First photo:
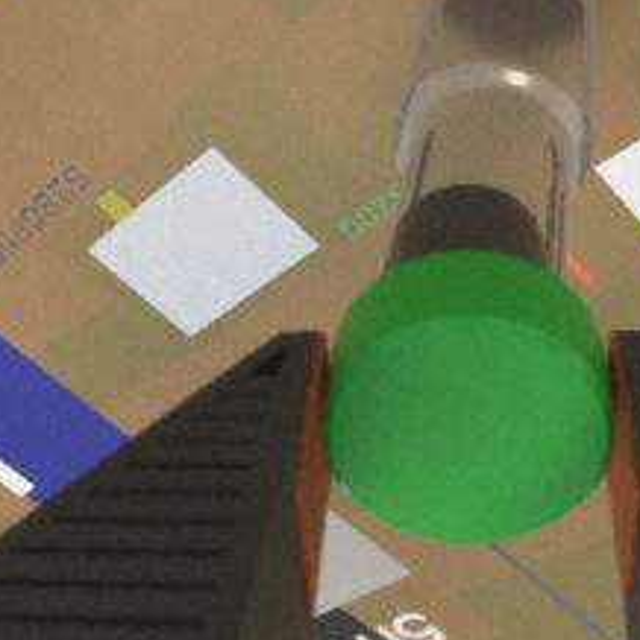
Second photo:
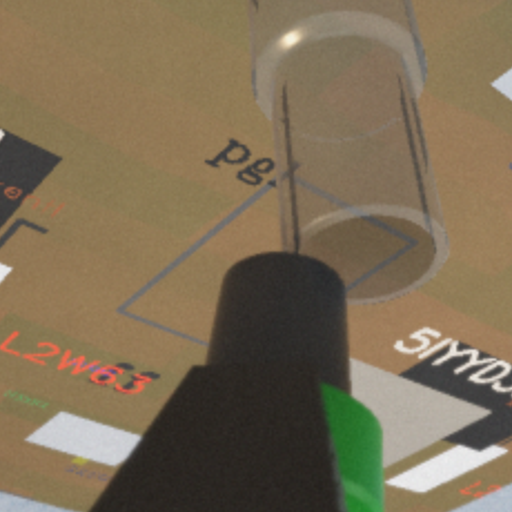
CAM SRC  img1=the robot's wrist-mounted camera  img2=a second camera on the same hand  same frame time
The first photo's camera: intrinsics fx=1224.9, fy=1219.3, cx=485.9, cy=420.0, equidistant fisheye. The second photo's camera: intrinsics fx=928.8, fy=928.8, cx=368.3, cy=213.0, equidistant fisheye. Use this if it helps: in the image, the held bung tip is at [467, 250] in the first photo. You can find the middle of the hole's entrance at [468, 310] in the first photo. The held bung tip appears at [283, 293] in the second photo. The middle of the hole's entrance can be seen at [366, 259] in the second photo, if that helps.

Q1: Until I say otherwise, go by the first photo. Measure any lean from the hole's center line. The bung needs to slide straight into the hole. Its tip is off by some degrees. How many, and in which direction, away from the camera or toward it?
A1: 7 degrees, away from the camera.

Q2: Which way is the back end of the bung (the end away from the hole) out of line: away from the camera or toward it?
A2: Toward it

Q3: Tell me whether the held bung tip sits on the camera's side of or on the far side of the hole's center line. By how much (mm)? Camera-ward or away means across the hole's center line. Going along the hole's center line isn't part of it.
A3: camera's side, 14.1 mm

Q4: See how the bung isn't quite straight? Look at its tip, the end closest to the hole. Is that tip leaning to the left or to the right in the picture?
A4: Left
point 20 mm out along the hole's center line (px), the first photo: [453, 406]
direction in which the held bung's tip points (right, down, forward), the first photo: [-0.01, -0.62, 0.78]
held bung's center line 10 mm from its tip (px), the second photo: [279, 343]
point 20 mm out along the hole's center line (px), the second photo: [382, 364]
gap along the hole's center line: 4.4 mm
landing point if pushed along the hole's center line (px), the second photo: [281, 271]
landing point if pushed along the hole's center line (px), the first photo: [470, 231]

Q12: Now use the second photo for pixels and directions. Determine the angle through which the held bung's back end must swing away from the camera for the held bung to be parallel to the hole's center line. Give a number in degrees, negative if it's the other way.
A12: 5
